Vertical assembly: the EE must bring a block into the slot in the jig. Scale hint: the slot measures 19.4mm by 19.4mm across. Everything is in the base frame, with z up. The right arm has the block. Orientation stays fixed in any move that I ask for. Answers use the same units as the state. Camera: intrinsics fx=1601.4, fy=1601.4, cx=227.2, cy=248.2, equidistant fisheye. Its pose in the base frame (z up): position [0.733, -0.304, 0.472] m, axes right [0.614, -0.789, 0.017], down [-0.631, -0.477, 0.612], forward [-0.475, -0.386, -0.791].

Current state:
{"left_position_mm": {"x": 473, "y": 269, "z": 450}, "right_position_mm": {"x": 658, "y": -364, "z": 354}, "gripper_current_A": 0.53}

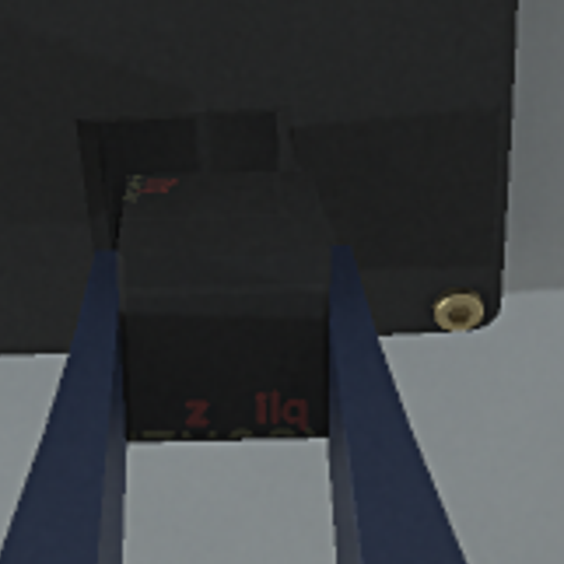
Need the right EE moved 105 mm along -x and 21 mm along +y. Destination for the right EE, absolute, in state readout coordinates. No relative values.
{"x": 553, "y": -343, "z": 354}
